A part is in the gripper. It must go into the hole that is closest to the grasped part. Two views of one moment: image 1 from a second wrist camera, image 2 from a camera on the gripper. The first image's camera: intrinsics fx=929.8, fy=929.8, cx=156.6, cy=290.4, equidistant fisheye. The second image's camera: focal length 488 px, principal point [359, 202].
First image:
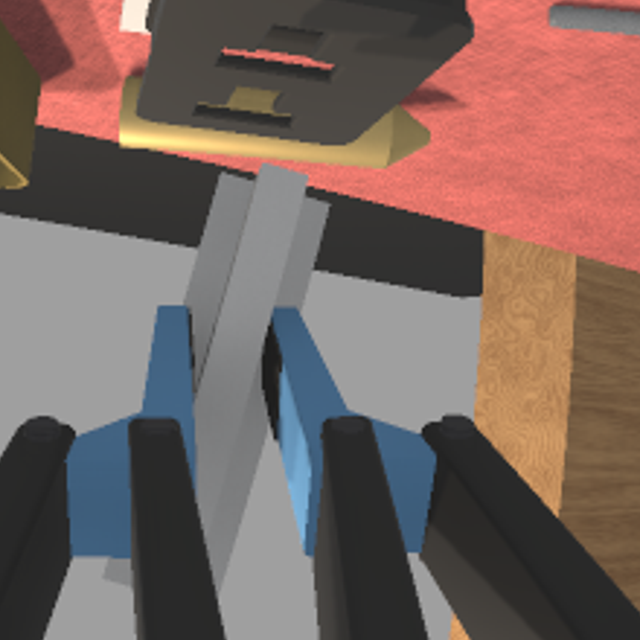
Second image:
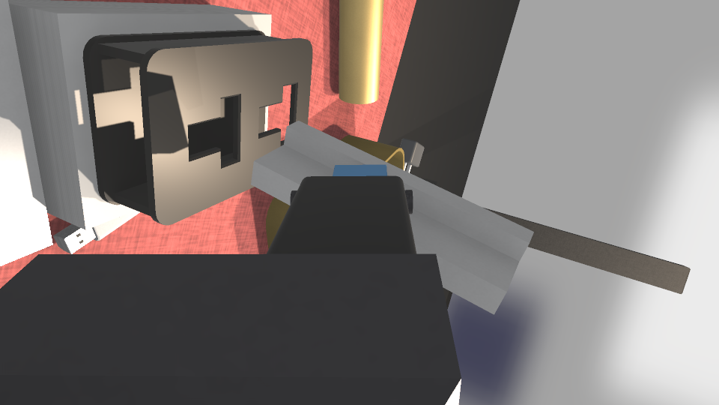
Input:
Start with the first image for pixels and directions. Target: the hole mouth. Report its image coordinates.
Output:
[287, 53]
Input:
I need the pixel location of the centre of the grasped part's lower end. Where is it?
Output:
[278, 182]
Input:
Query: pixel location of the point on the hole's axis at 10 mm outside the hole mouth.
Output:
[284, 100]
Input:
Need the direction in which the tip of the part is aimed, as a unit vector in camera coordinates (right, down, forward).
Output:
[0.28, -0.95, 0.11]
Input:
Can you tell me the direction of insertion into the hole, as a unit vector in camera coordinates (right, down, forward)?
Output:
[0.10, -0.99, 0.11]
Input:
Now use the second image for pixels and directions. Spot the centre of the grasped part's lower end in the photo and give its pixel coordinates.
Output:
[274, 160]
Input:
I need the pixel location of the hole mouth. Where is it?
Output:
[216, 135]
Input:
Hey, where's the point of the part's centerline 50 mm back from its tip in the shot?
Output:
[411, 230]
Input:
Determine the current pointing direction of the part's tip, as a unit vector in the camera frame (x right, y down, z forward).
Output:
[-0.86, -0.43, 0.28]
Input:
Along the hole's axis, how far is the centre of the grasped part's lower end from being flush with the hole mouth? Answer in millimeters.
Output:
27.9 mm
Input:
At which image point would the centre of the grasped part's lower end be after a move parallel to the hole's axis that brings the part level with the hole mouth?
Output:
[207, 140]
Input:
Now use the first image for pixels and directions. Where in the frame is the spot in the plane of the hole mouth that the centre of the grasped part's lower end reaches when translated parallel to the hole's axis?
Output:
[287, 45]
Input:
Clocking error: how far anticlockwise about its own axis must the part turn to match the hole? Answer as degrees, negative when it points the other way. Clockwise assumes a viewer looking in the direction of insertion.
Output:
-6
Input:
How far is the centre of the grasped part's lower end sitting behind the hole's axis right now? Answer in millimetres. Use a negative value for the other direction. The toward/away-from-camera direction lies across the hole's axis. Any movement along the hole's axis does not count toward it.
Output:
-4.2
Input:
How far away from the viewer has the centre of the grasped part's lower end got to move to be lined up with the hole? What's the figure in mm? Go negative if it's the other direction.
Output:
4.2
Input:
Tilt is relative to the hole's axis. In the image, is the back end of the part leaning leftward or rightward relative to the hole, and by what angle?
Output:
Leftward, 11°
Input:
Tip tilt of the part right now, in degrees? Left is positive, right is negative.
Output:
-11°
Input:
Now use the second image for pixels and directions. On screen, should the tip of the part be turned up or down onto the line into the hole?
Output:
down
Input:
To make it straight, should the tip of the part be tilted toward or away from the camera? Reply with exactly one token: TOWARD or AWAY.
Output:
AWAY
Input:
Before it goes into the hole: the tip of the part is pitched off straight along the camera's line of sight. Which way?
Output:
Toward the lens
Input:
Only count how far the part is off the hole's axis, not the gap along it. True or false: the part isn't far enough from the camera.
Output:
True
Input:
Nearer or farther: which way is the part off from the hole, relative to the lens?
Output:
Nearer
